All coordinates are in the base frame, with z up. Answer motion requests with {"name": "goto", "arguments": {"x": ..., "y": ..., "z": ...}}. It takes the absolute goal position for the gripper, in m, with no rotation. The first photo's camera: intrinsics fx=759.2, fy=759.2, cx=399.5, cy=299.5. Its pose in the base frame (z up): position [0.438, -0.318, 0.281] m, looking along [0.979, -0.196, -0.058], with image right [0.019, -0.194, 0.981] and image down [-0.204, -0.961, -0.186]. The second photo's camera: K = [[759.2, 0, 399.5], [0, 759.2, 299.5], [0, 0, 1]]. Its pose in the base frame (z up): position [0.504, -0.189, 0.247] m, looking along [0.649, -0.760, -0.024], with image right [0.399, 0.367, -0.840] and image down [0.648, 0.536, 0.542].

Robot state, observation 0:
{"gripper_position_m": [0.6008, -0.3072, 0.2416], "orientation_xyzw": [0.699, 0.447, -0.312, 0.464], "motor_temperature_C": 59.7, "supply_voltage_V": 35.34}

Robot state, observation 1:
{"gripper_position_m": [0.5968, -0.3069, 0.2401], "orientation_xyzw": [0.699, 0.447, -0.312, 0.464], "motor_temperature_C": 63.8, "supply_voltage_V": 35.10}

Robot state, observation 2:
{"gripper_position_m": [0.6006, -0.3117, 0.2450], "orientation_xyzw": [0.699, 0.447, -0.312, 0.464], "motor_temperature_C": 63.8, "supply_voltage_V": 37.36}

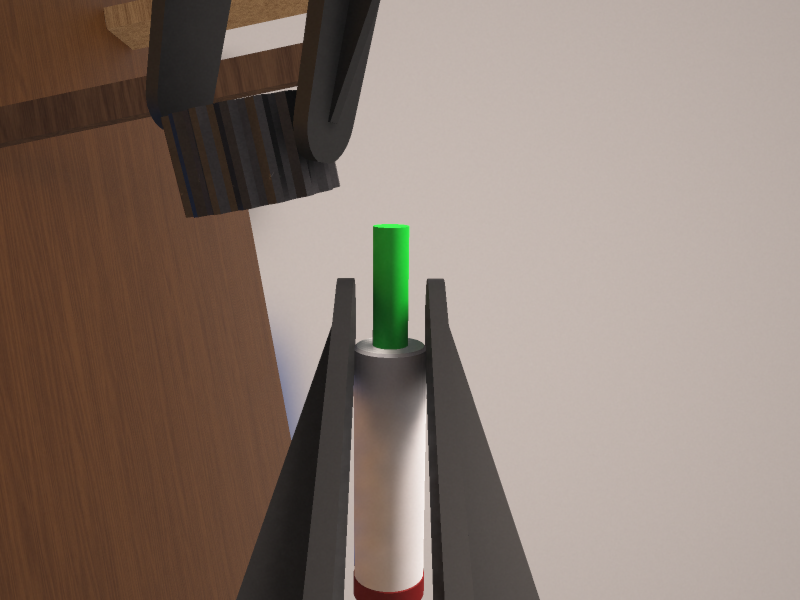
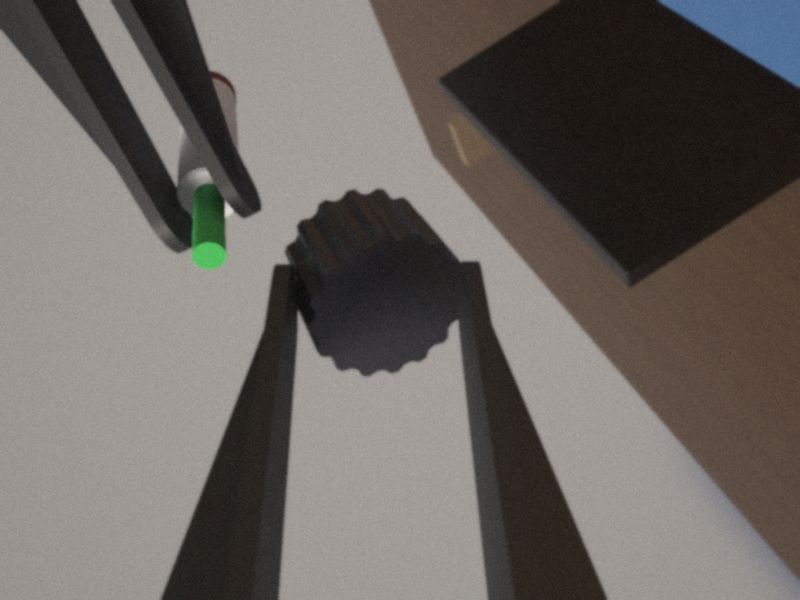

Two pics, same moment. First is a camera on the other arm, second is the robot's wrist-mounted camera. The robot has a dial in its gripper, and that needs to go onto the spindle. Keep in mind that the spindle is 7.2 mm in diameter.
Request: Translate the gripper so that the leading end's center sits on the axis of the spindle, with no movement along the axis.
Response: {"name": "goto", "arguments": {"x": 0.5854, "y": -0.3174, "z": 0.2724}}
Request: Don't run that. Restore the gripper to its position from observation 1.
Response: {"name": "goto", "arguments": {"x": 0.5968, "y": -0.3069, "z": 0.2401}}
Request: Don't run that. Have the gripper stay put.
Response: {"name": "goto", "arguments": {"x": 0.6006, "y": -0.3117, "z": 0.2450}}
